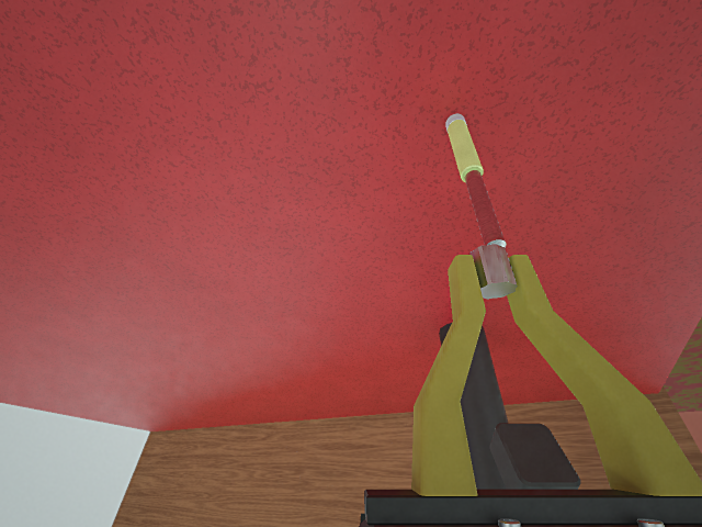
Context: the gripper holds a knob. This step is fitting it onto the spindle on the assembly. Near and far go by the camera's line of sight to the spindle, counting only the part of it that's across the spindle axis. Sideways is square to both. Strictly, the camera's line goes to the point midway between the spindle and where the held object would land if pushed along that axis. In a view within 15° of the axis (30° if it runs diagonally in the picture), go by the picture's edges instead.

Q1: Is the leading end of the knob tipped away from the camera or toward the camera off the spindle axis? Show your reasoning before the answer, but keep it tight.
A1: If it were straight, the knob would be seen about 53° from end-on
It's seen about 60° from end-on
Its back end leans 60 - 53 = 7° away from the camera, so its leading end points toward the camera
So: toward
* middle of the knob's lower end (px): [485, 253]
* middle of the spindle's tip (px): [496, 249]
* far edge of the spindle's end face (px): [497, 252]
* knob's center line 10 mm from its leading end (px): [491, 275]
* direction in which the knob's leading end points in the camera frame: [0.00, -0.85, 0.53]
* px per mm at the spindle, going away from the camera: 1.5
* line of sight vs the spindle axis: 53°
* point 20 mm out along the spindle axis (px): [510, 290]
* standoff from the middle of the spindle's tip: 2.2 mm
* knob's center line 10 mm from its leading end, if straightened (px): [491, 273]
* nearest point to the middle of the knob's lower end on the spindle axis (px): [497, 253]
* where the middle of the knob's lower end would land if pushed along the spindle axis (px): [484, 249]
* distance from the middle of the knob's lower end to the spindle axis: 4.7 mm
